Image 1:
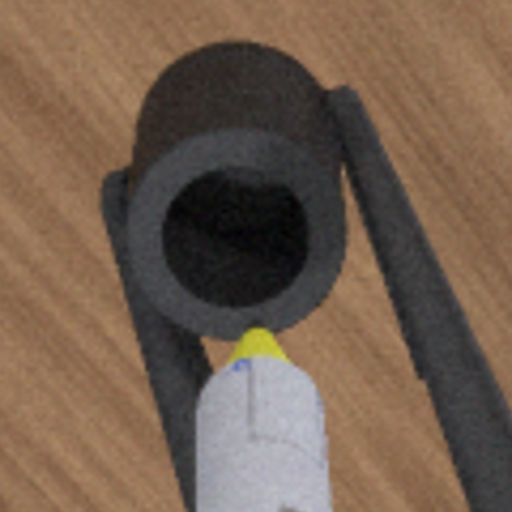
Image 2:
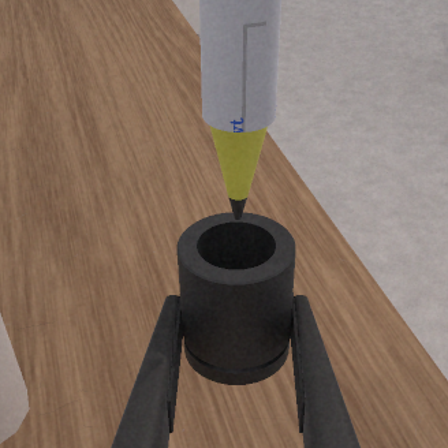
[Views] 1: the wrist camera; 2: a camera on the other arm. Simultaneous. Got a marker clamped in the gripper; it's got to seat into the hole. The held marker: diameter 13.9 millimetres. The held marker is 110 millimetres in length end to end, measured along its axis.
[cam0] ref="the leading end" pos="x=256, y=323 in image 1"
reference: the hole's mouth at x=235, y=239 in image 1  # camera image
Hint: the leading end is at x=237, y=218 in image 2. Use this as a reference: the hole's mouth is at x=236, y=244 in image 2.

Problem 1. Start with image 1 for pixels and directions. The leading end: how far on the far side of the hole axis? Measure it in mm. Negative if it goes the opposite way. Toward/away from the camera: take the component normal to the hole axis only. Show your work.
Image 1: leading end at x=256, y=323, hole at x=235, y=239
Image 2: leading end at x=237, y=218, hole at x=236, y=244
Let g be the gap along the axis, d the offset away from image 1's camera, and s the offset to the right in image 1
s ≈ 2.5 mm
In image 1 it looks 9.7 mm out along the axis: 0.38 g + 0.92 d - 0.01 s = 9.7
In image 2 it looks 5.6 mm out along the axis: 0.8 g - 0.56 d - 0.22 s = 5.6
Solving: g = 11.7 mm, d = 5.7 mm
=> 5.7

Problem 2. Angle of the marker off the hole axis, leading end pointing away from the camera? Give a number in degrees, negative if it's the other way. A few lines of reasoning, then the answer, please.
If it were straight, the marker would be seen about 25° from end-on
It's seen about 24° from end-on
Its rear end leans 25 - 24 = 1° closer to the camera, so its leading end points farther from the camera
=> 1

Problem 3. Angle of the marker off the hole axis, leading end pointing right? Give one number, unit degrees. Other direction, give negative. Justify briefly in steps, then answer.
Leading end at x=256, y=323
30 mm back along its center line: x=261, y=441
If it were straight, that would be at x=258, y=441
The difference has a component of 3.0 px right
At about 9.29 px/mm, that's 3.0 / 9.29 = 0.3 mm
Its rear end leans asin(0.3 / 30) = 1° that way, so its leading end points left
=> -1

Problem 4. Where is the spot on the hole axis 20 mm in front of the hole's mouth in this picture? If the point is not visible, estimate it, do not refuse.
x=235, y=307

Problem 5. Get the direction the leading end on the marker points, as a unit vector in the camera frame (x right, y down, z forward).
[-0.01, -0.59, 0.81]

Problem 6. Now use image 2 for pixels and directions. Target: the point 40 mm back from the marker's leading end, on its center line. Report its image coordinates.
x=240, y=28

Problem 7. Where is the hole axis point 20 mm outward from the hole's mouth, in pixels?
x=236, y=168

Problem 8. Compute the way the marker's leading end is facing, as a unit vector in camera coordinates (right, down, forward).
[-0.01, 0.76, 0.65]

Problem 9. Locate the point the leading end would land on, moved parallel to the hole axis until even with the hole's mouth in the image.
x=237, y=261

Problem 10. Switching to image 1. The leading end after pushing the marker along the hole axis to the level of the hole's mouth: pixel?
x=256, y=283
